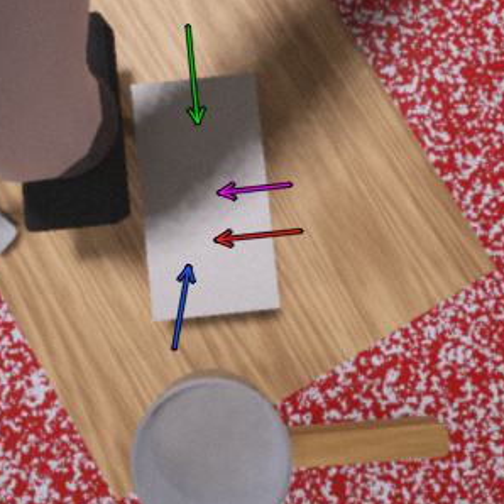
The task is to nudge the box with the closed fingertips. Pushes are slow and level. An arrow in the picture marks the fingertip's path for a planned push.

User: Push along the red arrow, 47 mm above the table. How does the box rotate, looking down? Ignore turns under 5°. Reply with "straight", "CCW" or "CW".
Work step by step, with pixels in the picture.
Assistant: The push goes from (300, 231) to (216, 239).
In the picture, it goes mostly left.
The center of mass is at (205, 192).
The push's line passes below the center of mass.
Pushing left, below the center of mass, turns it clockwise.
Answer: CW
